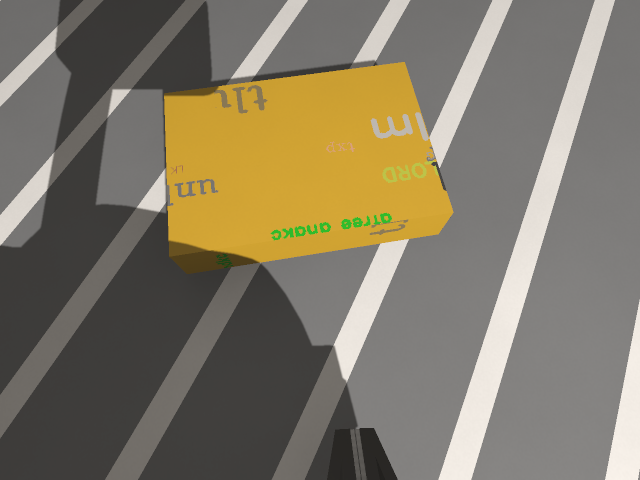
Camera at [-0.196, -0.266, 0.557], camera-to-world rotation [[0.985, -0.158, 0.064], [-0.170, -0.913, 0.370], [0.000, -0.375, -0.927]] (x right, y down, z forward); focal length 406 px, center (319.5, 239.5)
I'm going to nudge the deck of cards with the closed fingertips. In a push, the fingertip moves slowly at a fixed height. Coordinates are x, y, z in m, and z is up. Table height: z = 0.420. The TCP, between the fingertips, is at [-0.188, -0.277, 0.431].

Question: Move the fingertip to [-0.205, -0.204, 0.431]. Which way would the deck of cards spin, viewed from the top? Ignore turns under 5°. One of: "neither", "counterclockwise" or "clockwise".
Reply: clockwise

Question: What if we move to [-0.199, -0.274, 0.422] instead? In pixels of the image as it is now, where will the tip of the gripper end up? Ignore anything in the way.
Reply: [316, 435]

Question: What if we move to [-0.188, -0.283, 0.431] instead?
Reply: [358, 464]
